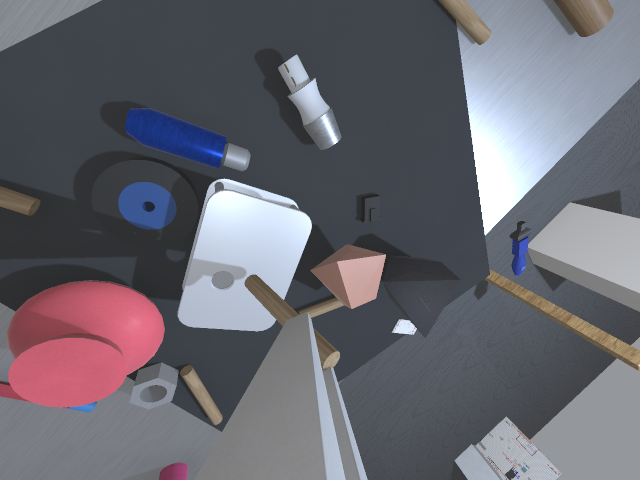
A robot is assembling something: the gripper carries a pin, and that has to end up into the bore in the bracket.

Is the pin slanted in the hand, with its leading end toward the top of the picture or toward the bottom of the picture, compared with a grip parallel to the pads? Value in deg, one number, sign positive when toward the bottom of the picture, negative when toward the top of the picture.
-22.9

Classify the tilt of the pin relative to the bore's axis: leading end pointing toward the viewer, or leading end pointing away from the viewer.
Toward

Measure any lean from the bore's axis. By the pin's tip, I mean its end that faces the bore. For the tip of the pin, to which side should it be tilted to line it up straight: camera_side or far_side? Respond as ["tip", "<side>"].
["tip", "far_side"]

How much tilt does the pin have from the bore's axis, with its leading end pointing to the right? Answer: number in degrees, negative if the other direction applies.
-19.4

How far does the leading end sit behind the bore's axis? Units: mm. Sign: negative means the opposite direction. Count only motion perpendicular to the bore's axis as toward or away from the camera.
-1.5

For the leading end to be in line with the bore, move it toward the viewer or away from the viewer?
Away

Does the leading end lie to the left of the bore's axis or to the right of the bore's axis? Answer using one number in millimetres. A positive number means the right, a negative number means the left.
15.3

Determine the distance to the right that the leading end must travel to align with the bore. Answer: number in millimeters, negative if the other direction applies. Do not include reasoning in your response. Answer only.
-15.3
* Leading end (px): (252, 281)
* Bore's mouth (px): (222, 281)
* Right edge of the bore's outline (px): (232, 279)
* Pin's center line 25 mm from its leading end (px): (275, 305)
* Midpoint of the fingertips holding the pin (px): (307, 333)
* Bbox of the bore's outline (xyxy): [211, 272, 232, 289]
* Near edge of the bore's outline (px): (221, 272)
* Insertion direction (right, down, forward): [-0.35, -0.40, 0.85]
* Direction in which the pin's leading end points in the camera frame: [-0.64, -0.36, 0.68]
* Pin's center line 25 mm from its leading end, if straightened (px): (258, 309)
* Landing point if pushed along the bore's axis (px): (250, 274)
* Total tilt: 19.5 degrees
